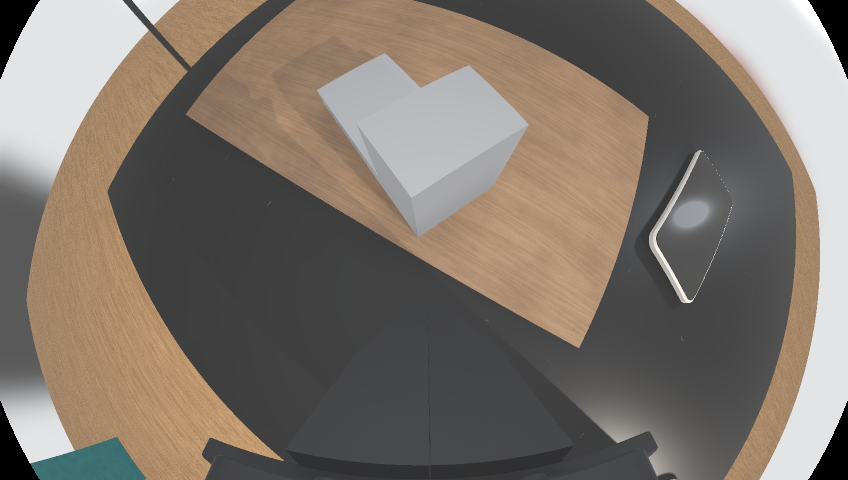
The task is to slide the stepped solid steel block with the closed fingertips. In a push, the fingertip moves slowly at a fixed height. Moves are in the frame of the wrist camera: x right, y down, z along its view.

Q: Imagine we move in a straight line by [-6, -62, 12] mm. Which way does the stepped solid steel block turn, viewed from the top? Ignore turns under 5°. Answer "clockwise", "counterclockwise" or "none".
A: none

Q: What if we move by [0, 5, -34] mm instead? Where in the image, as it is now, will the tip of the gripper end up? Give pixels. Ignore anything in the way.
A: [429, 375]

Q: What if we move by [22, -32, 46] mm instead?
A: [469, 228]
